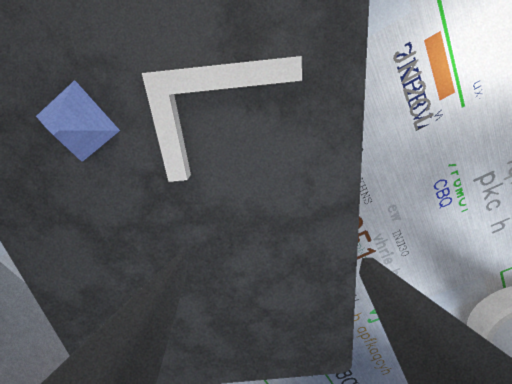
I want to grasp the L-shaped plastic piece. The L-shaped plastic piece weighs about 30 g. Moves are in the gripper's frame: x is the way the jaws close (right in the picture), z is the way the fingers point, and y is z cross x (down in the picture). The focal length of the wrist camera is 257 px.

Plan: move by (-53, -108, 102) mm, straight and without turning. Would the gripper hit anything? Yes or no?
No
